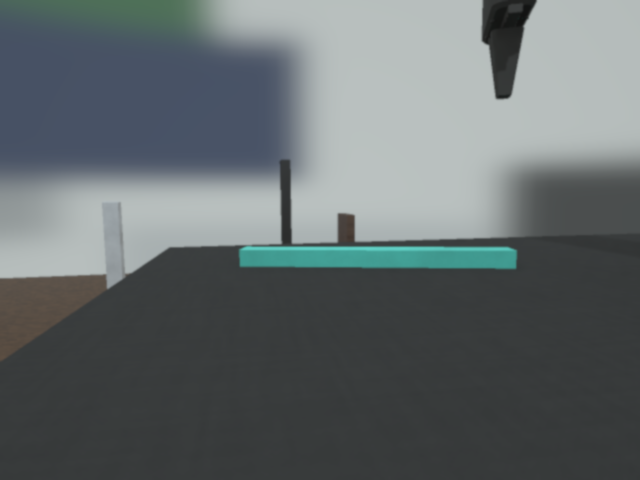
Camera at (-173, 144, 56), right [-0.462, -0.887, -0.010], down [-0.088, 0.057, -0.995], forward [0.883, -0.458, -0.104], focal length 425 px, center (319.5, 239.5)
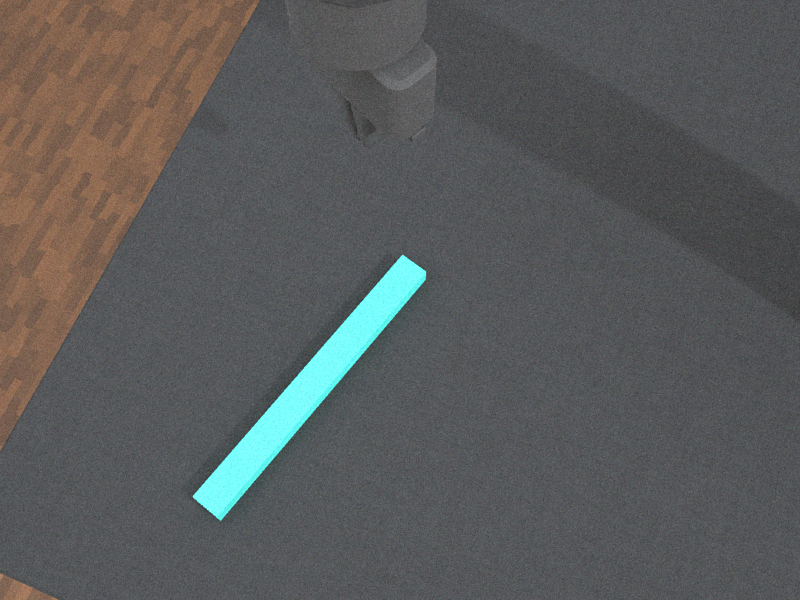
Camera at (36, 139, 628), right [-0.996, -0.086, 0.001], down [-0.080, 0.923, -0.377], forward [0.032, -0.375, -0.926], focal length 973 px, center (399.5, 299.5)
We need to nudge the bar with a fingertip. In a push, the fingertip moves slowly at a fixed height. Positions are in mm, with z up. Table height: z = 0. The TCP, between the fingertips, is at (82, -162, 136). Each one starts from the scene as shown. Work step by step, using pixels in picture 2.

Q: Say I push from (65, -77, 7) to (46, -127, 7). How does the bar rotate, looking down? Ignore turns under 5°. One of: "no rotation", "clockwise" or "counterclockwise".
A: Center of mass: (315, 382)
Path: (384, 347) to (417, 283)
Looking along the push, its line passes 30 mm right of the center of mass.
The fingertip meets that side 78° from head-on, so it slides along it, and the force ends up near the center of mass.
Answer: no rotation

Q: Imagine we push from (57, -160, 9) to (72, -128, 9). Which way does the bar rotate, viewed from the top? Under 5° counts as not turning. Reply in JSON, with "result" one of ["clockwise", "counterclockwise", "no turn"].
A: Center of mass: (315, 382)
Path: (405, 237) to (380, 277)
The line of the push goes through the center of mass.
That leaves almost no lever to turn it.
Answer: {"result": "no turn"}

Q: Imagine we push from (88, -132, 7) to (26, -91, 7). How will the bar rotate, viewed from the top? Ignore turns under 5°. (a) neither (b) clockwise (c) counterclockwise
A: Center of mass: (315, 382)
Path: (358, 270) to (443, 332)
Looking along the push, its line passes 80 mm left of the center of mass.
Pushing on the left turns it clockwise.
Answer: b
